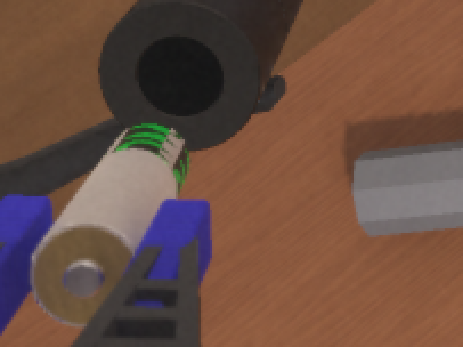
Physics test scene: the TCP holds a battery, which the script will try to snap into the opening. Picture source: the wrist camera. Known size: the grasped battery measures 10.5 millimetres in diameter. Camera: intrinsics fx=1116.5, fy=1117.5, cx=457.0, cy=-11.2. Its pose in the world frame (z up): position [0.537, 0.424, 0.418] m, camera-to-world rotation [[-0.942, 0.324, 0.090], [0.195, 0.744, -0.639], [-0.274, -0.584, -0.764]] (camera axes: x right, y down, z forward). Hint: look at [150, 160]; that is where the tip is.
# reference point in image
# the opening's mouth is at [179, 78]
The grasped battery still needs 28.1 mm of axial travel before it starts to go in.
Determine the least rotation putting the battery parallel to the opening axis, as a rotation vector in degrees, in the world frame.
[-7, 6, -9]

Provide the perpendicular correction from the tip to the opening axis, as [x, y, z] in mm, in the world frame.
[2.1, -1.0, 1.5]

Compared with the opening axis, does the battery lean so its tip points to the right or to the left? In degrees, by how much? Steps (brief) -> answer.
Tip at [150, 160]
30 mm back along its center line: [111, 230]
If it were straight, that would be at [78, 278]
The difference has a component of 35.4 px to the right
At about 9.29 px/mm, that's 35.4 / 9.29 = 3.8 mm
Its rear end leans asin(3.8 / 30) = 7° that way, so its tip points to the left
Answer: left, 7°

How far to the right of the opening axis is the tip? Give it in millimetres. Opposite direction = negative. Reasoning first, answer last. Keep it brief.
Tip at [150, 160], opening at [179, 78]
Gap along the axis ≈ 28.1 mm
Pushed straight in, it lands at [196, 84]
Its miss has a component of 16.6 px to the right
Scale that way ≈ 6.34 px/mm
Offset = 16.6 / 6.34 = 2.6 mm
Answer: 2.6

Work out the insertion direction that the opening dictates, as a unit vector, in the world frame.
[0.00, -0.82, -0.57]

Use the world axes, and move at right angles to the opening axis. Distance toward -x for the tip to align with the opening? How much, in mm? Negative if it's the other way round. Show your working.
Move to the right ≈ -2.6 mm, along [-0.94, 0.19, -0.28]
Move toward the bottom of the picture ≈ -1.0 mm, along [0.34, 0.54, -0.78]
x: -2.6 × -0.94 + -1.0 × 0.34 = 2.1 mm
Answer: -2.1

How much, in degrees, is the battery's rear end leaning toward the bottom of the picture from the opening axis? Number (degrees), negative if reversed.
-10

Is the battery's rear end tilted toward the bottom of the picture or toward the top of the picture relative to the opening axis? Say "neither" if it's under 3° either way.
up

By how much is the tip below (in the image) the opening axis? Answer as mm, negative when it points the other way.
1.0
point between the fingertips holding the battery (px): [109, 226]
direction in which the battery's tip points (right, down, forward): [-0.13, -0.10, 0.99]
